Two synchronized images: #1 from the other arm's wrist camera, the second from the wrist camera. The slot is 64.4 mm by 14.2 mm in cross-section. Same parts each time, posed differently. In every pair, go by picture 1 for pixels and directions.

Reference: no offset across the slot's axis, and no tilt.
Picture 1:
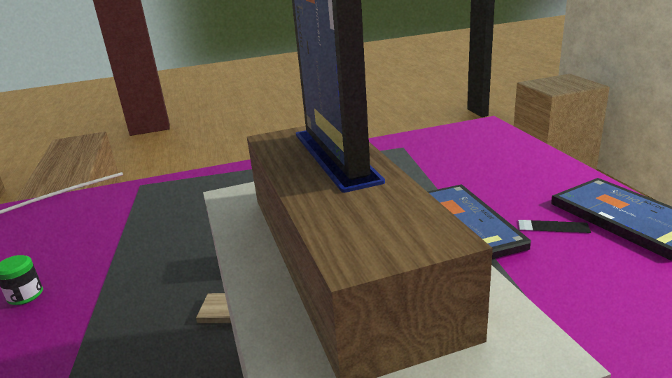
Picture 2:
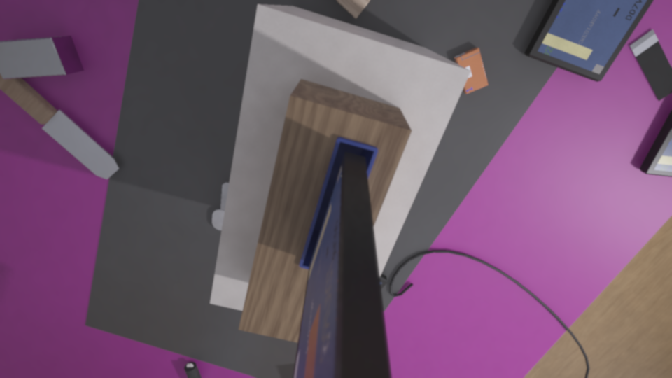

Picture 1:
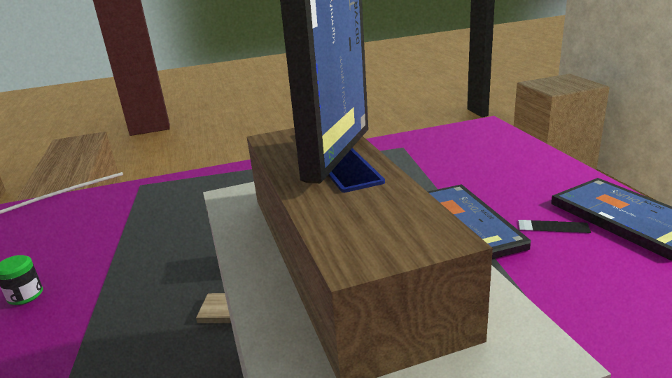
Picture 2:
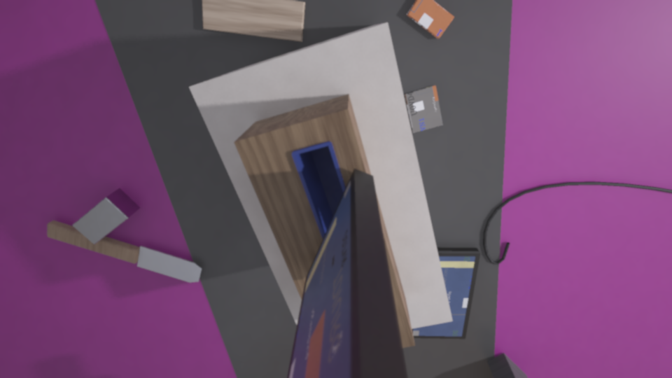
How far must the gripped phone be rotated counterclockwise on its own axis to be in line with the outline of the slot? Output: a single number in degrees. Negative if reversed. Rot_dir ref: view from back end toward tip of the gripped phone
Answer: +38.3
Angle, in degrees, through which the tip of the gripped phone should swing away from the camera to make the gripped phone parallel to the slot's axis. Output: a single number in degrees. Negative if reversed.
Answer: +1.7
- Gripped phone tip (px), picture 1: (338, 155)
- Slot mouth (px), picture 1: (335, 153)
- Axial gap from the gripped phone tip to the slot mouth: 1 mm

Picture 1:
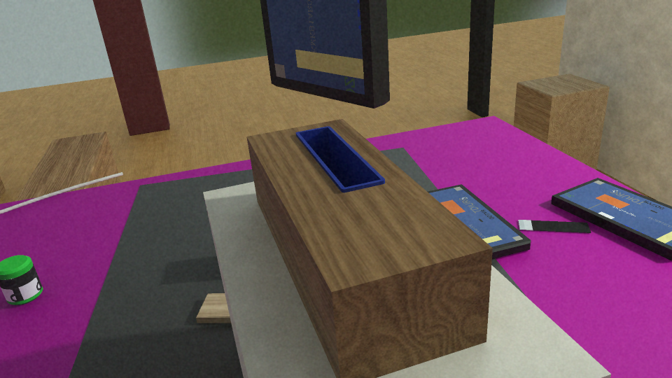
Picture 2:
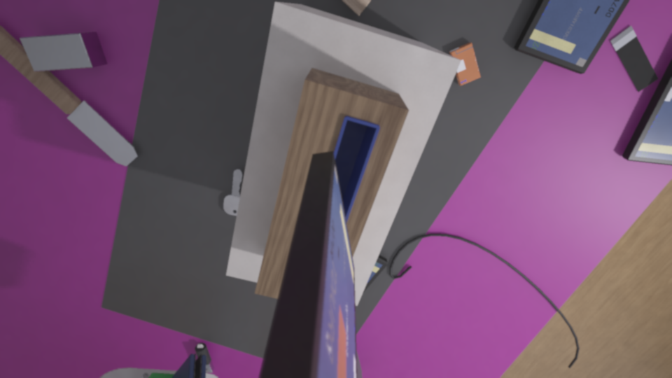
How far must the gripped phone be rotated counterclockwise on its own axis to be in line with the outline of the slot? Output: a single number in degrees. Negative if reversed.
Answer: -25.2
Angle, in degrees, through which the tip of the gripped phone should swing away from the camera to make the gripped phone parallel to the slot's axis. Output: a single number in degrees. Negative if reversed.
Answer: 0.0
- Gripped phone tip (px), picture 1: (326, 94)
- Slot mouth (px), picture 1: (335, 153)
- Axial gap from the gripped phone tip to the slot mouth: 26 mm
